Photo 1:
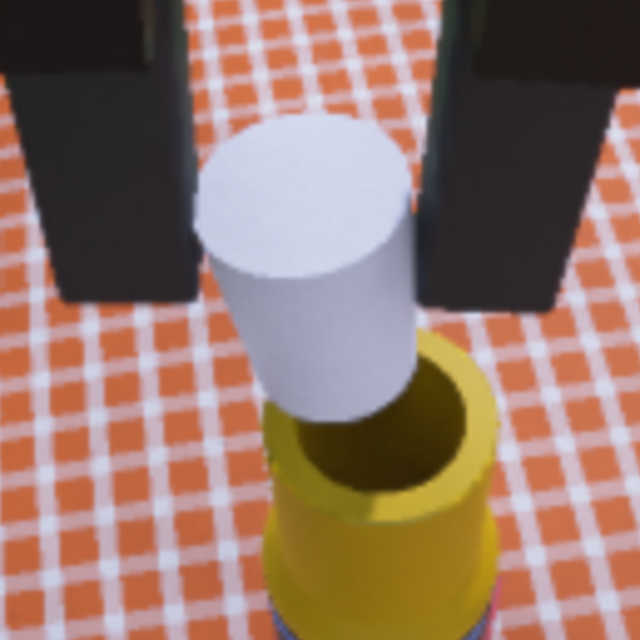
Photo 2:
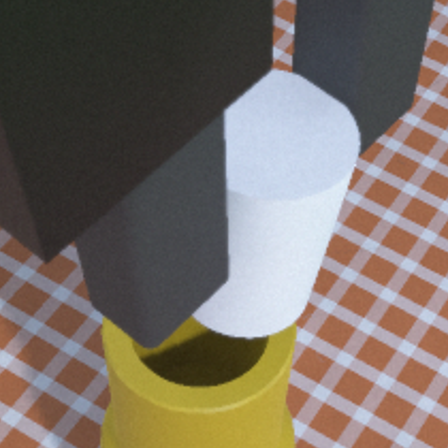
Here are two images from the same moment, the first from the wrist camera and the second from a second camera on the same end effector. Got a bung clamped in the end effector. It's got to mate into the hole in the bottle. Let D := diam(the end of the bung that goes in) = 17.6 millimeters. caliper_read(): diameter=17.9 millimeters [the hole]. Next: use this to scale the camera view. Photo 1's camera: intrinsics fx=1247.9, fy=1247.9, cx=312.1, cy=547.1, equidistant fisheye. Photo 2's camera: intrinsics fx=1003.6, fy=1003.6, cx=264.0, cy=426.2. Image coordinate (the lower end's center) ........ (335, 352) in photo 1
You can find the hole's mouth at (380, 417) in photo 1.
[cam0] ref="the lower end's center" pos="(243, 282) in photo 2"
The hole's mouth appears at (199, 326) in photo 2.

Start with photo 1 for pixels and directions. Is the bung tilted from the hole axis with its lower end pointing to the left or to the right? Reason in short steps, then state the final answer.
Lower end at (335, 352)
20 mm back along its center line: (306, 222)
If it were straight, that would be at (327, 222)
The difference has a component of 20.5 px to the left
At about 11.67 px/mm, that's 20.5 / 11.67 = 1.8 mm
Its back end leans asin(1.8 / 20) = 5° that way, so its lower end points to the right
Final answer: Right
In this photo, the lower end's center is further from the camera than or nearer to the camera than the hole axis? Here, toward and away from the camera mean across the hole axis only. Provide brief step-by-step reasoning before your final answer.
Photo 1: lower end at (335, 352), hole at (380, 417)
Photo 2: lower end at (243, 282), hole at (199, 326)
Let g be the gap along the axis, d the offset away from photo 1's camera, and s the offset to the right in photo 1
s ≈ -4.4 mm
In photo 1 it looks 6.5 mm out along the axis: 0.52 g + 0.86 d + 0.03 s = 6.5
In photo 2 it looks 5.3 mm out along the axis: 0.55 g - 0.55 d - 0.63 s = 5.3
Solving: g = 7.7 mm, d = 3.1 mm
Final answer: Further
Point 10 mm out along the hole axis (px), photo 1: (380, 363)
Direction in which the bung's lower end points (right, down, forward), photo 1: [0.14, 0.43, 0.89]
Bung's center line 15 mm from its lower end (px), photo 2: (258, 195)
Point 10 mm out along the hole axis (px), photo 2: (200, 279)
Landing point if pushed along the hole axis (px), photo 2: (240, 318)
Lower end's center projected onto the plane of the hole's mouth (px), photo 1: (337, 393)
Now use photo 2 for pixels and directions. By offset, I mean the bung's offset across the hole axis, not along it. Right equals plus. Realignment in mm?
-5.1 mm
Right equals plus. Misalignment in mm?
5.1 mm
